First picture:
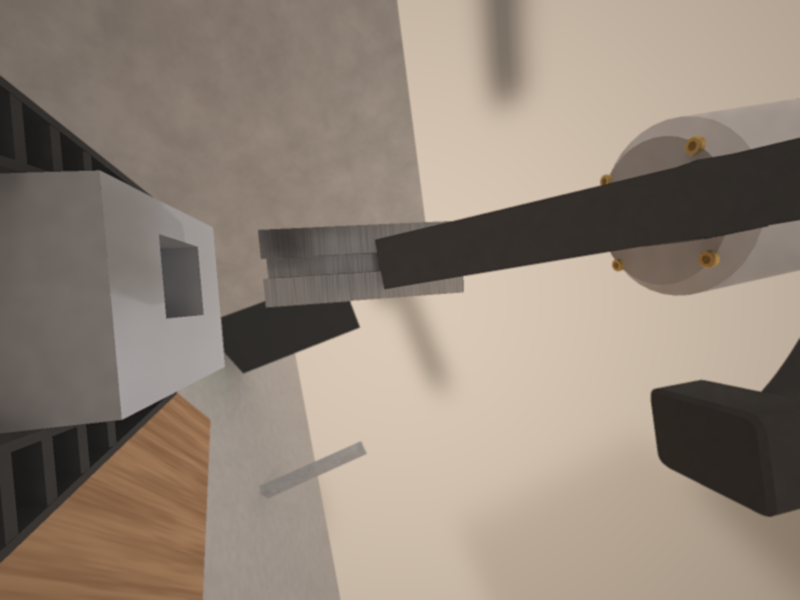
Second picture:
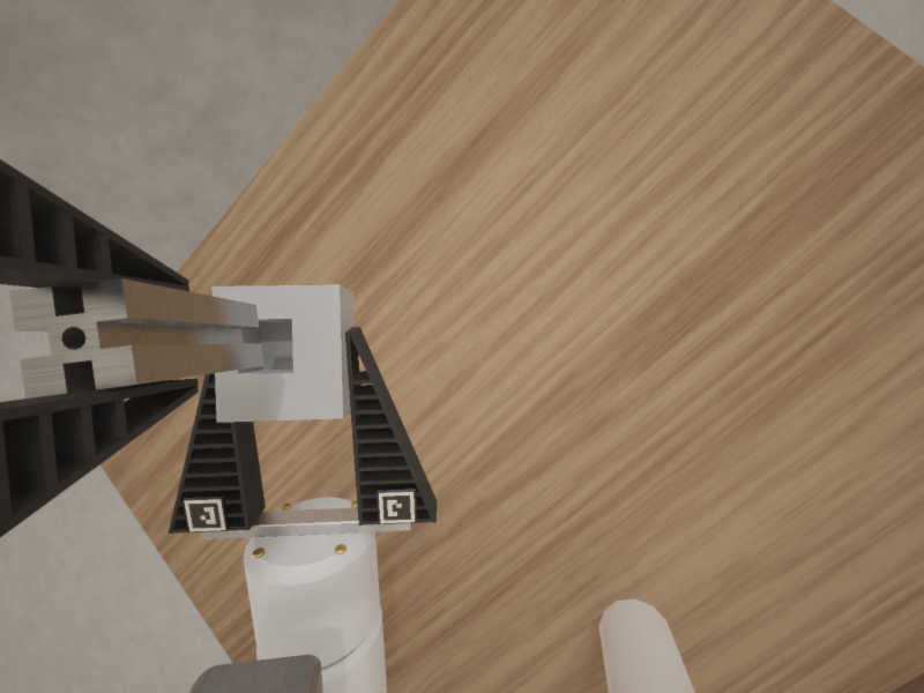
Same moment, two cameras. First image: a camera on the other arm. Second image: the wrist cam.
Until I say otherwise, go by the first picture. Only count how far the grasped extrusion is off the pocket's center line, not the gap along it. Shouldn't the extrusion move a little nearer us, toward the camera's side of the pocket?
Yes

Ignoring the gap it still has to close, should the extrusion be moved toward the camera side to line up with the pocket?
Yes

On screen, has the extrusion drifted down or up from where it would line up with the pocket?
Up

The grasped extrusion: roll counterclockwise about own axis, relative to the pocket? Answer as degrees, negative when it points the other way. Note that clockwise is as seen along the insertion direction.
6

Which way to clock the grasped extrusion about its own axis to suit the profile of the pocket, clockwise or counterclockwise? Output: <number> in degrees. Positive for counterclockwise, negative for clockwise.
-6
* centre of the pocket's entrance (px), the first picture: [183, 278]
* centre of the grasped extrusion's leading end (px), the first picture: [270, 268]
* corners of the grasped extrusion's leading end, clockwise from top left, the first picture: [257, 229], [274, 235], [281, 299], [266, 307]
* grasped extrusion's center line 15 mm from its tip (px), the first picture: [324, 265]
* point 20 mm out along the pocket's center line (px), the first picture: [260, 273]
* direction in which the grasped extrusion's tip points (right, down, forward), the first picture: [-0.99, 0.08, -0.13]
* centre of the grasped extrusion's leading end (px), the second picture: [228, 339]
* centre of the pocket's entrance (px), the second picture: [264, 346]
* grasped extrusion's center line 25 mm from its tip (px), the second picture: [177, 338]
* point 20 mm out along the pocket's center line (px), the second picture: [237, 347]
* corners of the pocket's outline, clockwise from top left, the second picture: [236, 319], [291, 318], [293, 372], [237, 374]
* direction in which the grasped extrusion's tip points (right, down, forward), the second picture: [-0.05, -0.02, 1.00]
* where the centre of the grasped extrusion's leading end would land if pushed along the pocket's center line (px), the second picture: [260, 339]
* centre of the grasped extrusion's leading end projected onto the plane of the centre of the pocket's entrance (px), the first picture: [188, 273]
